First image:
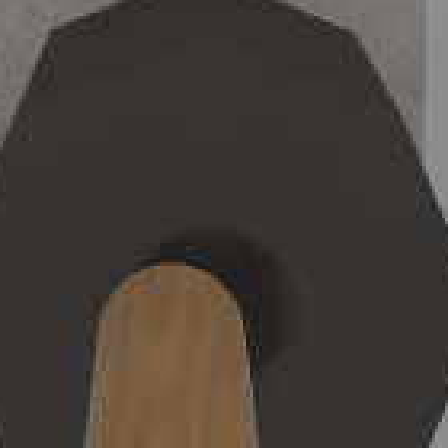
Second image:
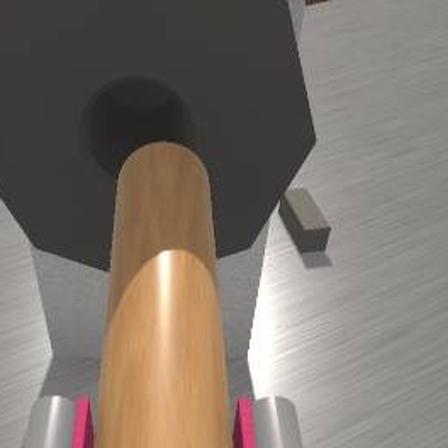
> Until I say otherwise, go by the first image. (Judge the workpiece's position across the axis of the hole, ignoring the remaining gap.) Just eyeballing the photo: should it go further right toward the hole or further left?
It should go further right.

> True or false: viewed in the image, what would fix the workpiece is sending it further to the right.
True

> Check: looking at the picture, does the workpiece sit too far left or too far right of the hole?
Too far left

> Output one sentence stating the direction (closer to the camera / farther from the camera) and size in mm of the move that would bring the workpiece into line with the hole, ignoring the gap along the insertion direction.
Move it 5.5 mm farther from the camera.
